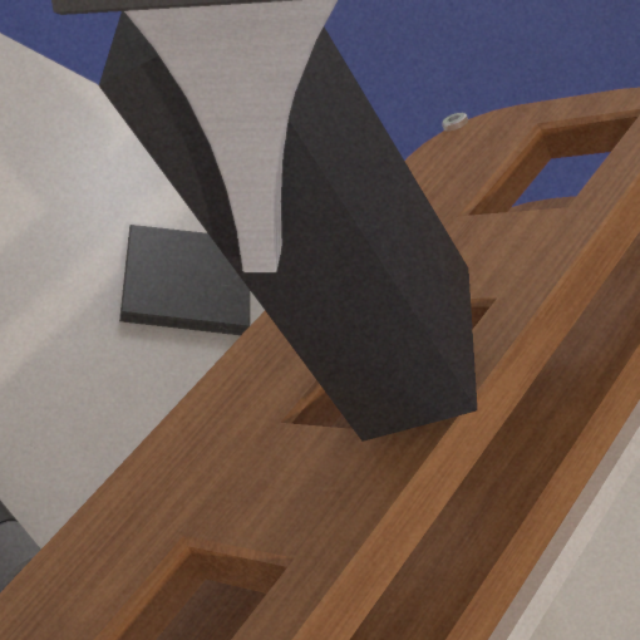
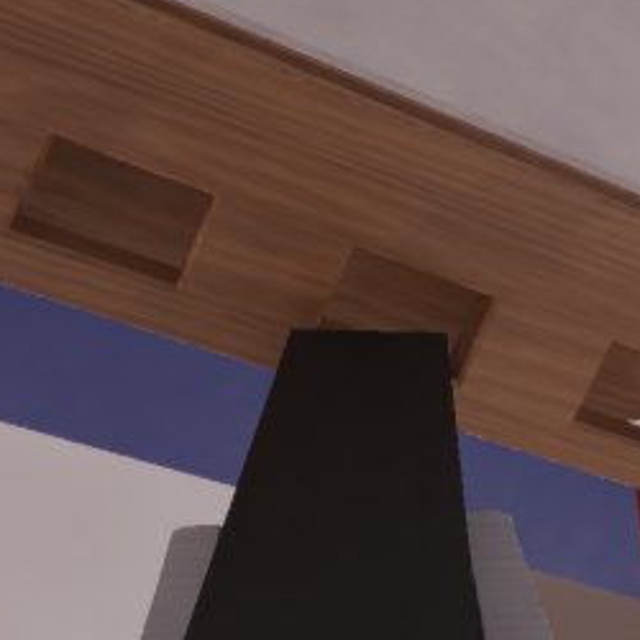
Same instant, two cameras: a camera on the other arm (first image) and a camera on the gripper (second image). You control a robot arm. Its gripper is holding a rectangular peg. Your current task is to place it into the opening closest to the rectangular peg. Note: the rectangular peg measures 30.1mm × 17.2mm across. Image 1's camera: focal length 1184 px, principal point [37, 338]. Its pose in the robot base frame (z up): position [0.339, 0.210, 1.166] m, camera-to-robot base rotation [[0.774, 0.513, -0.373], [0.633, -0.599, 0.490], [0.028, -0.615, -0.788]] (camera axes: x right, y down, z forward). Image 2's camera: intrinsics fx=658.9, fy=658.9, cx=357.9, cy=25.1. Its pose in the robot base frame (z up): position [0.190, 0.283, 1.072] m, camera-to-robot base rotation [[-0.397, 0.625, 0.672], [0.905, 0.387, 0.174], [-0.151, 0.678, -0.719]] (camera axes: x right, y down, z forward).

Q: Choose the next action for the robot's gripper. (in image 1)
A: Swing the rectangular peg's rear end 8° to the right and 11° further from the camera, pivoting on its tip. Roll it 25° clockwise, as seen from its rear end. Shift the rectangular peg 4.4 mm to the left and 10.6 mm further from the camera. Then guide it straight in.
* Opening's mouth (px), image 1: [388, 360]
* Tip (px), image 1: [417, 352]
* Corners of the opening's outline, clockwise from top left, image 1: [387, 303], [488, 301], [390, 427], [288, 419]
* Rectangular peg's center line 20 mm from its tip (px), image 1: [357, 262]
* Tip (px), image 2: [368, 373]
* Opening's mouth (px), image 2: [407, 317]
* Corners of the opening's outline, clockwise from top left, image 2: [354, 248], [497, 300], [457, 383], [314, 335]
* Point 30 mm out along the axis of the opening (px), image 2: [447, 425]
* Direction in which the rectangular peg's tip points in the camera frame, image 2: [0.08, -0.06, 1.00]
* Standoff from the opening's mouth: 5.7 mm
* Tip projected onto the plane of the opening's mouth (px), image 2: [364, 355]
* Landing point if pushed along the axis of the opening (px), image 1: [429, 381]
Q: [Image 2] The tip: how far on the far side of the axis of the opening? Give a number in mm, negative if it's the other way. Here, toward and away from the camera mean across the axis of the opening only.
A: 4.7
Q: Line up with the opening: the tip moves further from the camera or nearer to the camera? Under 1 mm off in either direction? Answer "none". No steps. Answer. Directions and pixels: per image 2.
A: Nearer
